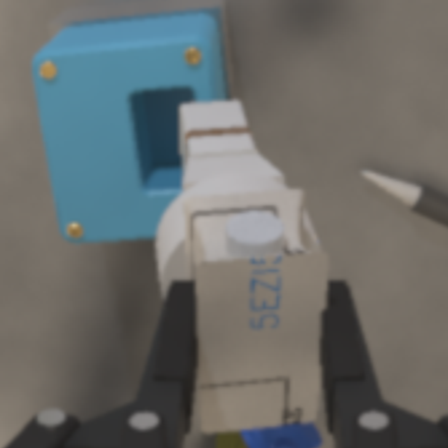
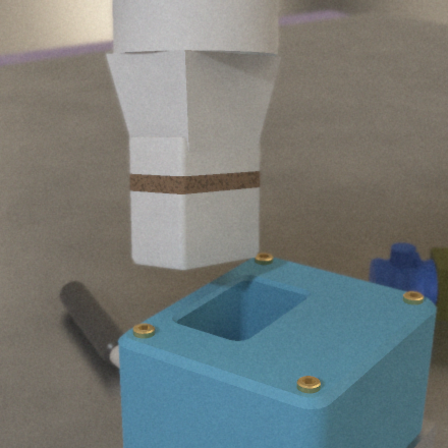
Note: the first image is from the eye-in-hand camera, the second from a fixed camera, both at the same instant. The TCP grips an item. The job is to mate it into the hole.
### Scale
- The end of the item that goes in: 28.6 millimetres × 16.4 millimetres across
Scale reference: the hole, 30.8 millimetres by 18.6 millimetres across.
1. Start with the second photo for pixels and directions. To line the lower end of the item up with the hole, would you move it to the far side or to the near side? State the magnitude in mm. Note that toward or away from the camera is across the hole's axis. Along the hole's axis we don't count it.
6.9 mm to the near side

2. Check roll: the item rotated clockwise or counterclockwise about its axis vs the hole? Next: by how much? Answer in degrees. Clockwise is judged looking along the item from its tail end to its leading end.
5 deg clockwise

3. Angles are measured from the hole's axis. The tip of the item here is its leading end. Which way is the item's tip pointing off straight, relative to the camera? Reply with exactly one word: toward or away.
toward
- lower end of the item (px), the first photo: (210, 145)
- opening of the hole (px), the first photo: (167, 141)
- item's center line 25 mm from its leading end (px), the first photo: (222, 192)
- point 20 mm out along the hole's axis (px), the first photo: (160, 164)
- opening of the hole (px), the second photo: (243, 305)
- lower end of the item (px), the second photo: (196, 260)
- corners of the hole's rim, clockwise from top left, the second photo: (172, 319), (245, 275), (310, 292), (240, 340)
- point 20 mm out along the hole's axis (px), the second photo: (244, 225)
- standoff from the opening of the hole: 8.6 mm
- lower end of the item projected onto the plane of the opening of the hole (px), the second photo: (197, 293)
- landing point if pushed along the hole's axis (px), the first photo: (211, 136)

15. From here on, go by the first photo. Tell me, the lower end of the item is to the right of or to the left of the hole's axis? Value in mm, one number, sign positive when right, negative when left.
12.1

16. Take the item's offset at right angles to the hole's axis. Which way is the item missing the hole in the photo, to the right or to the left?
It's missing it to the right.
